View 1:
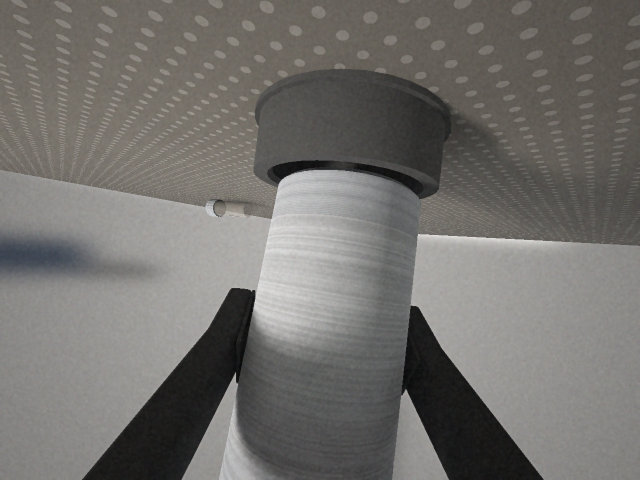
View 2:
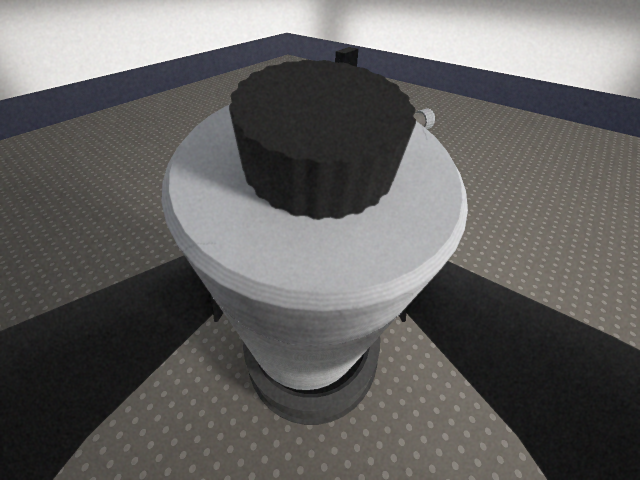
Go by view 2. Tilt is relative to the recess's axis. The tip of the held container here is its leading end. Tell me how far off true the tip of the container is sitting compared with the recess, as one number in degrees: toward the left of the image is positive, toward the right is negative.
2.8°
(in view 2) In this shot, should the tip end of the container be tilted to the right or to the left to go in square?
It should be tilted to the right.
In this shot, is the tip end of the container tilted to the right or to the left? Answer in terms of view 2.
It's tilted to the left.
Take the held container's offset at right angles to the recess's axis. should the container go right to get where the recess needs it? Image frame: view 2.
yes
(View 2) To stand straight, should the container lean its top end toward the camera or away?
away
